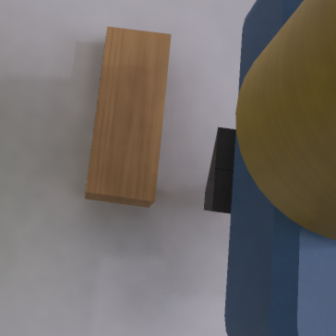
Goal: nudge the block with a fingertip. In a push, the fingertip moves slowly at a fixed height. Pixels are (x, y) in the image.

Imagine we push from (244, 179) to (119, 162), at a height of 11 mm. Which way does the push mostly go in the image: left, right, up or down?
left

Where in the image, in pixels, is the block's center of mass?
(128, 116)

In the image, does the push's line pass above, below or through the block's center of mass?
Below it

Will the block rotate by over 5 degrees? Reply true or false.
true
